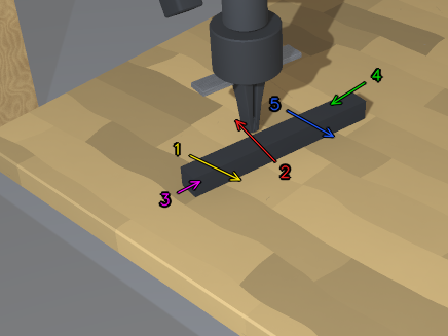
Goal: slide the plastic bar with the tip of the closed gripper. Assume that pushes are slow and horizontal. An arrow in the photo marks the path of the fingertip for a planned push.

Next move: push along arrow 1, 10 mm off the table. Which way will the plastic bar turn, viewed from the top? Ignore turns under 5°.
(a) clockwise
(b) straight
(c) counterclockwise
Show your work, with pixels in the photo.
The push goes from (190, 155) to (239, 179).
In the photo, it goes mostly right.
The center of mass is at (277, 141).
The push's line passes below the center of mass.
Pushing right, below the center of mass, turns it counterclockwise.
Answer: c
